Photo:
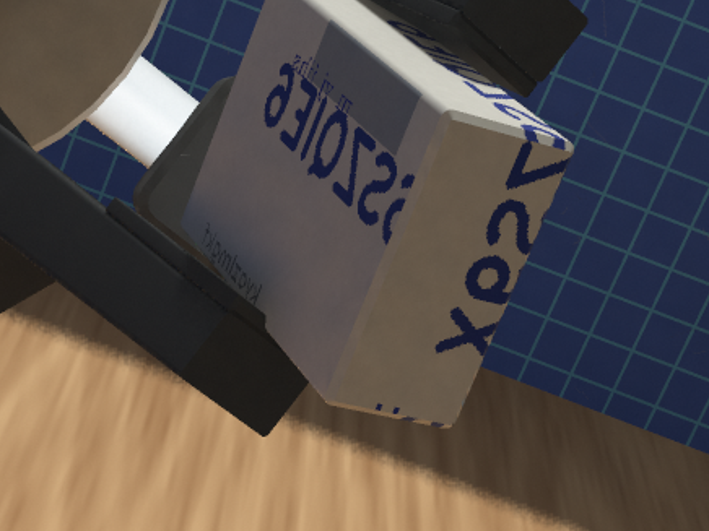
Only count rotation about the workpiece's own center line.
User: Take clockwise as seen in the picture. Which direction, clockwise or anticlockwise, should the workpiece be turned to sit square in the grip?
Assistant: Clockwise

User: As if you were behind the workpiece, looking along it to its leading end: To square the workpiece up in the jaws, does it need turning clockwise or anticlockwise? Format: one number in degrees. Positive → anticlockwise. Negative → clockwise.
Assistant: 22
